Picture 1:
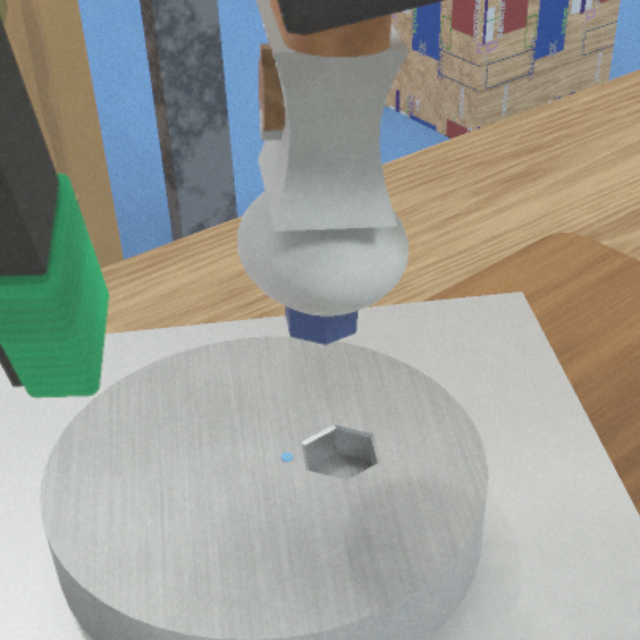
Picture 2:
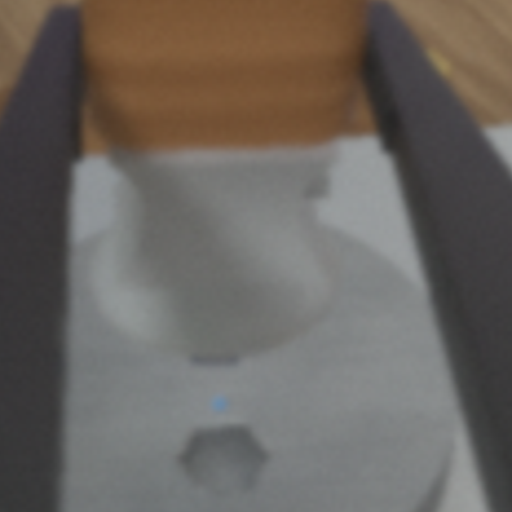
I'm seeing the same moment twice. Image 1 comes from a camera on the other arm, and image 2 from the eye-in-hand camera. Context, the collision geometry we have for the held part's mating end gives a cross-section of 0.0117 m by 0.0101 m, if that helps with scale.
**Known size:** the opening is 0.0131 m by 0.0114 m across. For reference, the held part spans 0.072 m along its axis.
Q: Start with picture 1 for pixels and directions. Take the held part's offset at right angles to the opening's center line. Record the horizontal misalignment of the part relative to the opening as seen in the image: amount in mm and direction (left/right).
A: 2.5 mm left
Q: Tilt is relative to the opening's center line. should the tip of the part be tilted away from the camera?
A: yes
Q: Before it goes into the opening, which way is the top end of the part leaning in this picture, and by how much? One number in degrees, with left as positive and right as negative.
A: -3°
